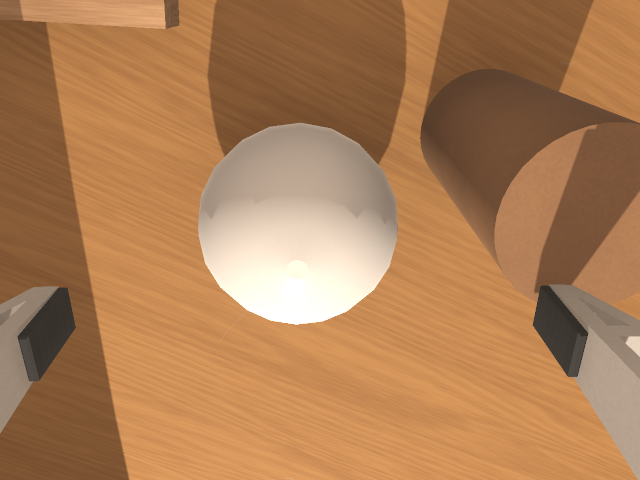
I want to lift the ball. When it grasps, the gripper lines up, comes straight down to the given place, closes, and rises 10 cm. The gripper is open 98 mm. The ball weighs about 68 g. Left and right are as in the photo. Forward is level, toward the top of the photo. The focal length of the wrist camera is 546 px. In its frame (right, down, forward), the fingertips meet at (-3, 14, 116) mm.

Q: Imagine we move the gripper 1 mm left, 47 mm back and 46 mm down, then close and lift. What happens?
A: The fingers miss it, and close on air.
